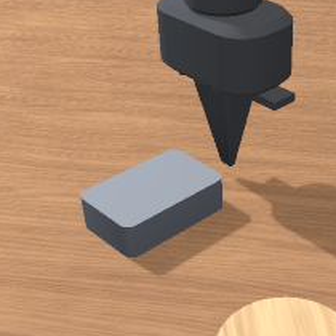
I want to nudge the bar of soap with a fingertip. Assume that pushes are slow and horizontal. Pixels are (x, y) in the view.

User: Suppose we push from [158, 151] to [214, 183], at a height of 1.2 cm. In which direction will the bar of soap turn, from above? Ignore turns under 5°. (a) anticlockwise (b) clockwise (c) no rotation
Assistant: b
